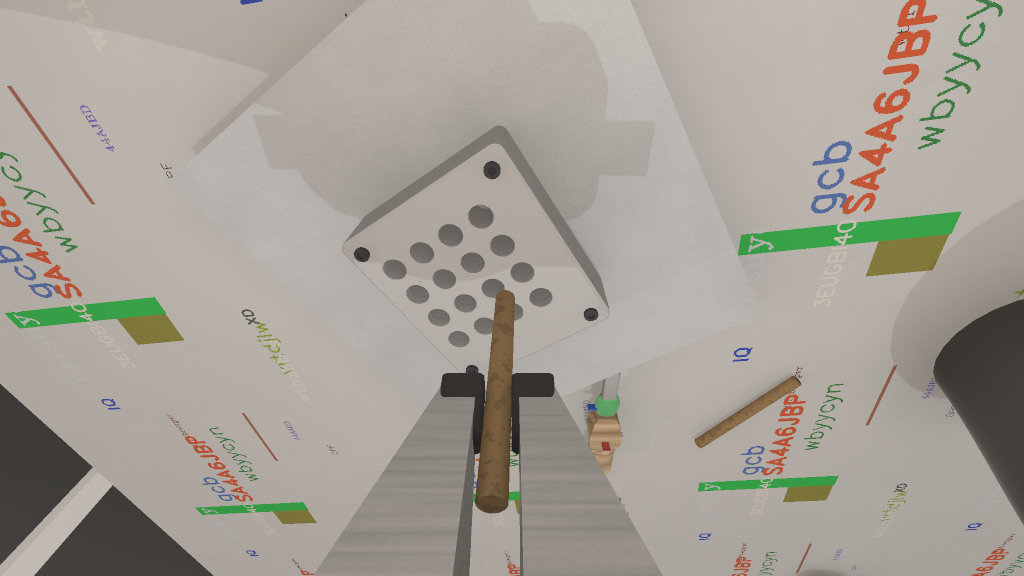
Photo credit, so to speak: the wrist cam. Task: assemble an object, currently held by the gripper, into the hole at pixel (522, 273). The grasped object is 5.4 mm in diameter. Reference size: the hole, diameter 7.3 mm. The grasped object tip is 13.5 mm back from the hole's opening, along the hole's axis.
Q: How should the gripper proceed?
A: Swing the object's back end 2° away from the viewer, pivoting on its tip. Move the object 4.6 mm to the right. Then slide it straight in.

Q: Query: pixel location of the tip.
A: (505, 297)

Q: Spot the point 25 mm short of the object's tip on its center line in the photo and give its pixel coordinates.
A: (501, 355)

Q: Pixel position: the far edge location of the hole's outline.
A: (521, 283)

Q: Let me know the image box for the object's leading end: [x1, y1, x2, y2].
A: [495, 289, 514, 305]

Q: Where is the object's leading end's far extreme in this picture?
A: (505, 305)

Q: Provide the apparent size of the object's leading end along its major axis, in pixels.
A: 19

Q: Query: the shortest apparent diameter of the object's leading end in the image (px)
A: 16

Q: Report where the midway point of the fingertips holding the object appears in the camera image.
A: (498, 382)

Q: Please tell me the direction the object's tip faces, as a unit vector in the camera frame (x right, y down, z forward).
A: [0.02, -0.52, 0.85]

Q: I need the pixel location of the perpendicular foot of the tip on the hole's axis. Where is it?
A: (521, 298)

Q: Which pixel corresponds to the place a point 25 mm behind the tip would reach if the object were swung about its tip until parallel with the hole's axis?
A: (500, 359)

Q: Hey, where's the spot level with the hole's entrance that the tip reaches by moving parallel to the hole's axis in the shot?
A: (507, 272)
